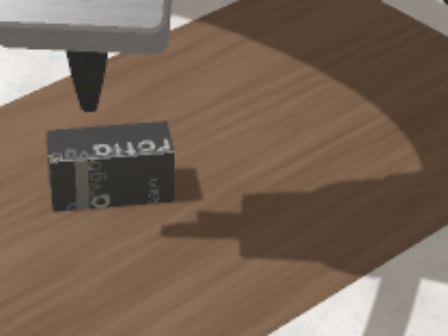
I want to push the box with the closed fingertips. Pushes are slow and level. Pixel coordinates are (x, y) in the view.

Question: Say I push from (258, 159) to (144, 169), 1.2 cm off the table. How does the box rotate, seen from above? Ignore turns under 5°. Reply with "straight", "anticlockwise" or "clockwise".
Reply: straight
